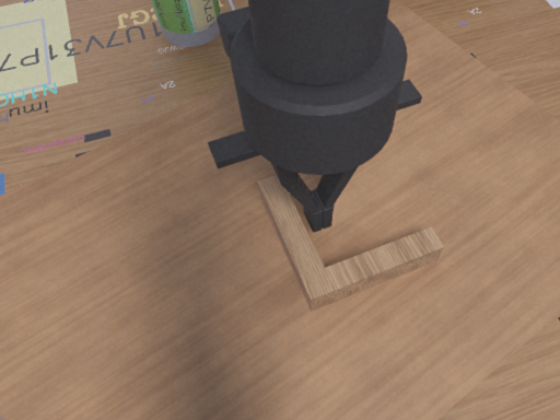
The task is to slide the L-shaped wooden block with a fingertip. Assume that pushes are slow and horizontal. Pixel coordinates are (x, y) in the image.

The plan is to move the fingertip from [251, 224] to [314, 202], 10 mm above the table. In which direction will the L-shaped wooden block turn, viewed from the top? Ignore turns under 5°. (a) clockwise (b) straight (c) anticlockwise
a
